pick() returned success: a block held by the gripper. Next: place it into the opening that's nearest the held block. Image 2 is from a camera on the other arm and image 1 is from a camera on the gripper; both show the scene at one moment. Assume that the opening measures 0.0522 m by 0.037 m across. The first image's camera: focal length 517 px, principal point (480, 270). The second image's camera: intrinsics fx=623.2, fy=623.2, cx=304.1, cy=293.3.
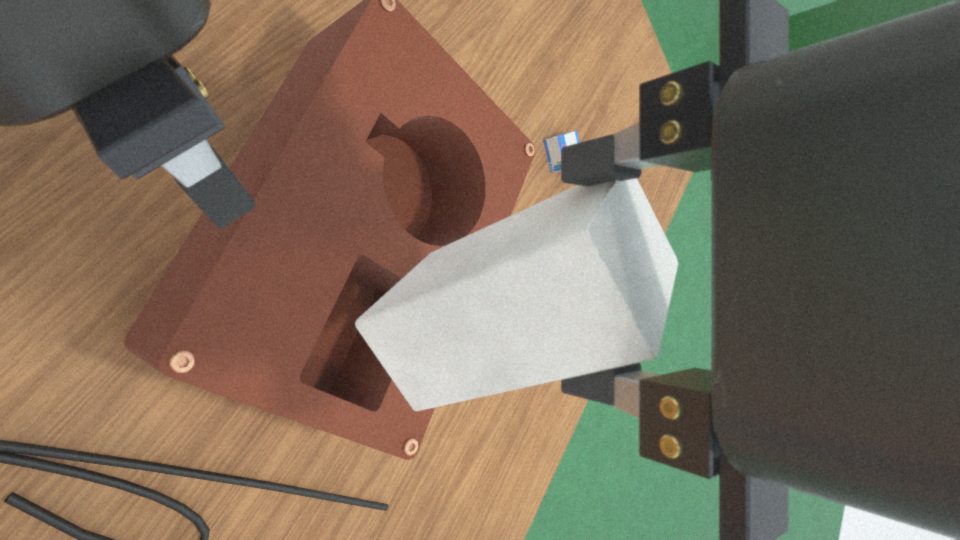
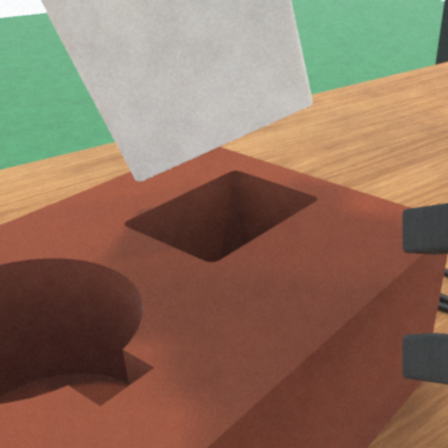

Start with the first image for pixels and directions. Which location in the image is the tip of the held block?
(425, 324)
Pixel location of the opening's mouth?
(368, 334)
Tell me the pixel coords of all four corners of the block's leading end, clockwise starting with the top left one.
(352, 323), (432, 250), (480, 326), (415, 413)
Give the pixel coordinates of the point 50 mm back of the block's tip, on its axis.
(546, 282)
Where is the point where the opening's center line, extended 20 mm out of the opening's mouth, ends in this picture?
(397, 339)
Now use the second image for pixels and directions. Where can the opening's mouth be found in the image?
(225, 210)
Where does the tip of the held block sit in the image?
(206, 110)
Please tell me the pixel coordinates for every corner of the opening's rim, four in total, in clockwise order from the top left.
(120, 224), (234, 169), (320, 198), (212, 264)
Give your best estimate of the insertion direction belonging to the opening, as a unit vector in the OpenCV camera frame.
[-0.03, 0.82, 0.57]
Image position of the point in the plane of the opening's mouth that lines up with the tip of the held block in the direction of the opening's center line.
(213, 218)
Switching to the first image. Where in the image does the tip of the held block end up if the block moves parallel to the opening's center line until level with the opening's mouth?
(374, 317)
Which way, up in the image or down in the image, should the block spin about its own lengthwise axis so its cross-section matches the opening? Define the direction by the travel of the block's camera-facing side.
Down
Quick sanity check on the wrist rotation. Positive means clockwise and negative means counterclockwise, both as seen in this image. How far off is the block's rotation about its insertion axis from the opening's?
31°
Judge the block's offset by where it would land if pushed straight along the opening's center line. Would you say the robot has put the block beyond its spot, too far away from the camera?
Yes
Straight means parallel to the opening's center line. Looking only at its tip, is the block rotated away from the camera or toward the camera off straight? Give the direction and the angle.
Toward the camera, 7°
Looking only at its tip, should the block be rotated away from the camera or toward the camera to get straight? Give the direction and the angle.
Away from the camera, 7°
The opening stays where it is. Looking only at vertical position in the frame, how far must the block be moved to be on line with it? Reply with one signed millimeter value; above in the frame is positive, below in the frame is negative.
-7 mm
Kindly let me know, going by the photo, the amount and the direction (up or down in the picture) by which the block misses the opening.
Up, 7 mm
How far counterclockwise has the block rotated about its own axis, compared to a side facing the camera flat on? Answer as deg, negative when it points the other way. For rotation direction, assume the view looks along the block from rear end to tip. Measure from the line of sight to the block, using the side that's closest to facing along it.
20
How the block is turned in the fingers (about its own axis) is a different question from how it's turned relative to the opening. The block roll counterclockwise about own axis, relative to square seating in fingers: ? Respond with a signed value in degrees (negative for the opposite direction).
29
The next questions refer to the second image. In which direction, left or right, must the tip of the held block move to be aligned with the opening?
Right
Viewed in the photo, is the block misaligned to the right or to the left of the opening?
Left
